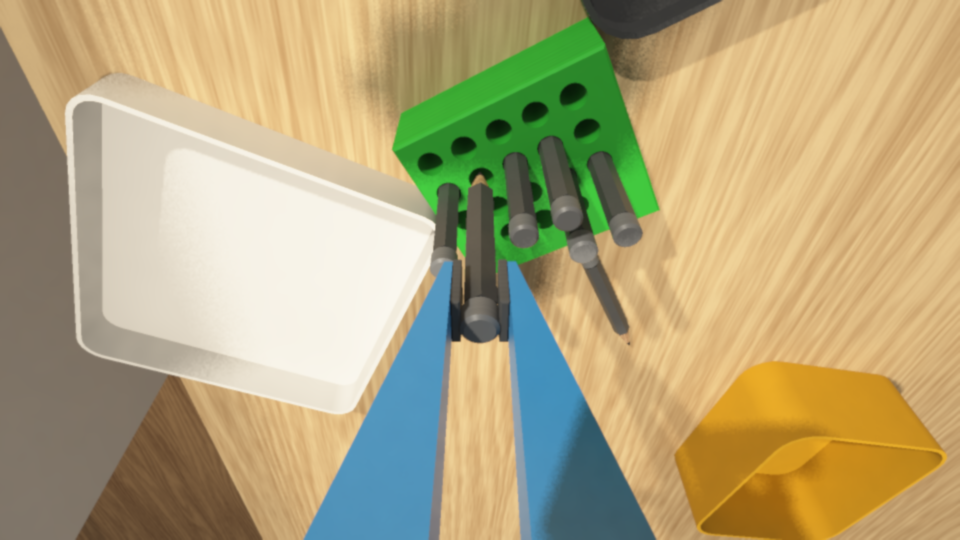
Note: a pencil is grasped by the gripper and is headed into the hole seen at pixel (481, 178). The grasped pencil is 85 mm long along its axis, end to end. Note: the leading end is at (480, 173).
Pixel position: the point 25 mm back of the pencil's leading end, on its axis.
(480, 207)
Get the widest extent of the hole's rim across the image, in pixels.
25 px
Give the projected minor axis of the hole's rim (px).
22 px
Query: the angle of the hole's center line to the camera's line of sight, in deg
30°
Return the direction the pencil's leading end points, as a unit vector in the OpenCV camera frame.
[0.00, -0.60, 0.80]
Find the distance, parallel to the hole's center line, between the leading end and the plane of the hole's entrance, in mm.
17.9 mm
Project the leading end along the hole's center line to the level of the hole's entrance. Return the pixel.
(479, 151)
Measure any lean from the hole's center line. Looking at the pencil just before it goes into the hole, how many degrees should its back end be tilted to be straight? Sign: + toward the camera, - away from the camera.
-3°
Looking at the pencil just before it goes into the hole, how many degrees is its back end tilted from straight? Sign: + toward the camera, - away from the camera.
+3°
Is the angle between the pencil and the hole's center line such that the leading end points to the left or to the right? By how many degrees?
Right, 1°
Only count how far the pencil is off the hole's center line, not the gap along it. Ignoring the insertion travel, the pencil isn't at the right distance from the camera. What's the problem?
It's too close to the camera.
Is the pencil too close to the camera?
Yes.
